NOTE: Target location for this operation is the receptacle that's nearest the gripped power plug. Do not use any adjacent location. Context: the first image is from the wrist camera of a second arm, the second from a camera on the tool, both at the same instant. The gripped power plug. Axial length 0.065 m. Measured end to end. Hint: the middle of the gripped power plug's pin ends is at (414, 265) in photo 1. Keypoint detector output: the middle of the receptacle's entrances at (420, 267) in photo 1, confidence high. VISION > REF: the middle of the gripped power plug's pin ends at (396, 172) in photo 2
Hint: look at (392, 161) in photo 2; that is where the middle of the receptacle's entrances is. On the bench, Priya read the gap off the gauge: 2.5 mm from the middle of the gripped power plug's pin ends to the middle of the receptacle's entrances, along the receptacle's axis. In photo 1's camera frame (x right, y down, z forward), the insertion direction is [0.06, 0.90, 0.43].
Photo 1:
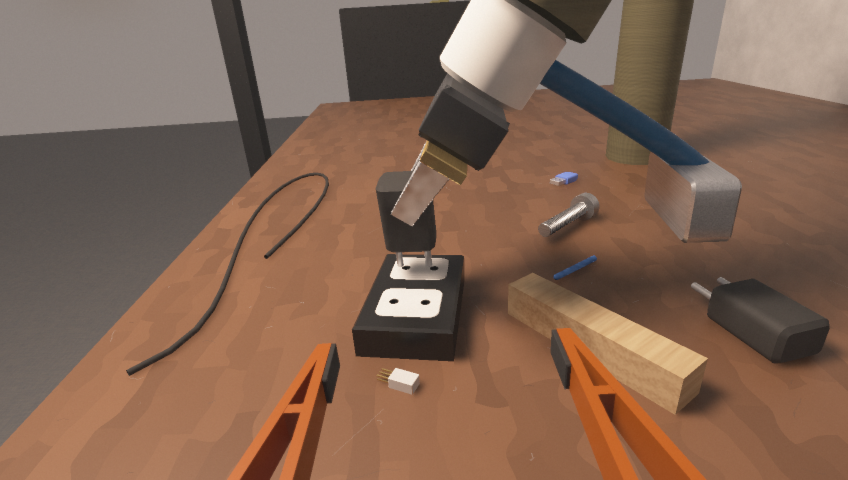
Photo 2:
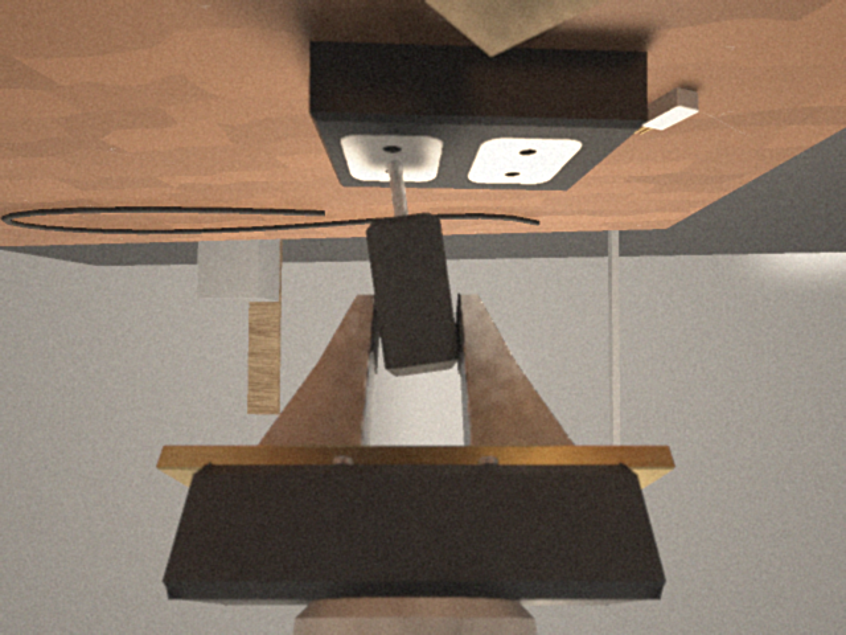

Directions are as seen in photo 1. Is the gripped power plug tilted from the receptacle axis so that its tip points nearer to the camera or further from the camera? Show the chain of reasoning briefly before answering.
Tip at (414, 265)
50 mm back along its center line: (405, 199)
If it were straight, that would be at (409, 194)
The difference has a component of 3.9 px nearer to the camera
At about 0.57 px/mm, that's 3.9 / 0.57 = 6.8 mm
Its back end leans asin(6.8 / 50) = 8° that way, so its tip points further from the camera
Final answer: Further

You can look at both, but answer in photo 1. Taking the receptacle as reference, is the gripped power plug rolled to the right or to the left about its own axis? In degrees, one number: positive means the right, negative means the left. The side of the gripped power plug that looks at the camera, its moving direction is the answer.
3

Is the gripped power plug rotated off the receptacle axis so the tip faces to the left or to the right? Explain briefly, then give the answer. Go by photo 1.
Tip at (414, 265)
50 mm back along its center line: (405, 199)
If it were straight, that would be at (409, 194)
The difference has a component of 4.0 px to the left
At about 1.63 px/mm, that's 4.0 / 1.63 = 2.5 mm
Its back end leans asin(2.5 / 50) = 3° that way, so its tip points to the right
Final answer: Right
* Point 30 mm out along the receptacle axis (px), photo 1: (417, 226)
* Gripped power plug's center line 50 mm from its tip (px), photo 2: (417, 324)
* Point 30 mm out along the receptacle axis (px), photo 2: (392, 254)
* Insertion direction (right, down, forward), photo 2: [0.00, -1.00, 0.03]
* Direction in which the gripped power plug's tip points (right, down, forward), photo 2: [-0.14, -0.99, 0.00]
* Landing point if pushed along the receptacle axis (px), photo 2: (396, 165)
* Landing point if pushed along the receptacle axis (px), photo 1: (415, 268)
